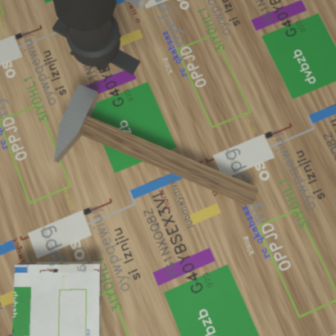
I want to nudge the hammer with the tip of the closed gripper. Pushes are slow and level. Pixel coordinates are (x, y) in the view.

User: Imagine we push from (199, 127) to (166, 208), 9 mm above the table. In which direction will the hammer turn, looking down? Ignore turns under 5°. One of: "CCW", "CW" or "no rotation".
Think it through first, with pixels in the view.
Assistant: In the view, it goes mostly down.
The center of mass is at (88, 124).
The push's line passes right of the center of mass.
Pushing down, right of the center of mass, turns it clockwise.
Answer: CW
